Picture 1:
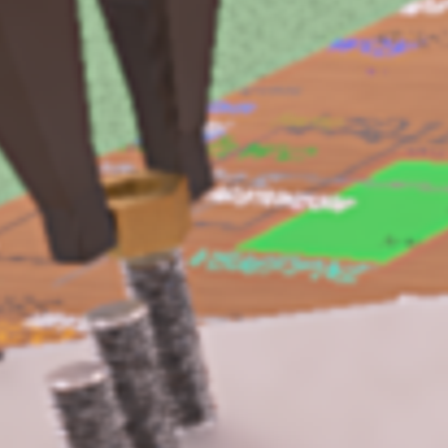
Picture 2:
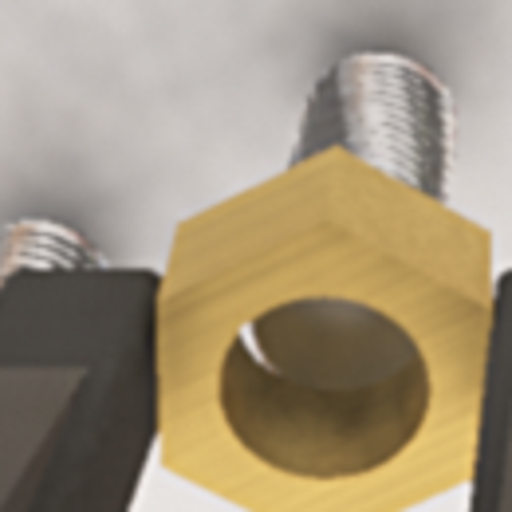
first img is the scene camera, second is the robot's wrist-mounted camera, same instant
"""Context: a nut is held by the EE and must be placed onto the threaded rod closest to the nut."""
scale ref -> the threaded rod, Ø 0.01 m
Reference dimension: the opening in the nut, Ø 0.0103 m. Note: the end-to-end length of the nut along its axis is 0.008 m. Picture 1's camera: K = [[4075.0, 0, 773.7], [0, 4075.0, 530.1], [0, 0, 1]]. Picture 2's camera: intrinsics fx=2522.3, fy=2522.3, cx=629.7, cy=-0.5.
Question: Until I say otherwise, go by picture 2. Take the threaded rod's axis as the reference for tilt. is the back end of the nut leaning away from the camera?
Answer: yes

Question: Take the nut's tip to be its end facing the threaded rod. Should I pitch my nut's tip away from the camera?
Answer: Yes.

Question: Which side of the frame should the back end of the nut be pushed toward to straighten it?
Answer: Left

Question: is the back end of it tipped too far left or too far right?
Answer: right

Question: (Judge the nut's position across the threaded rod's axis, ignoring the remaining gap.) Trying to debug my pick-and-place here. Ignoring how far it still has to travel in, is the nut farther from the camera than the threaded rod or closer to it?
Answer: Closer
